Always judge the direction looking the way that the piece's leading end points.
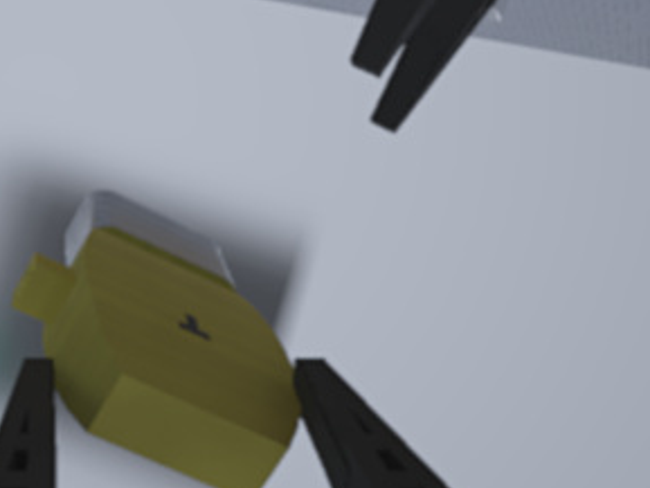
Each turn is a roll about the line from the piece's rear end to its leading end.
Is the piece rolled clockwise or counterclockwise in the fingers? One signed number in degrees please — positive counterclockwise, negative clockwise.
-27

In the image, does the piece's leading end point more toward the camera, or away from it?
Away

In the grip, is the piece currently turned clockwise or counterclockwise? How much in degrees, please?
Clockwise, 27°
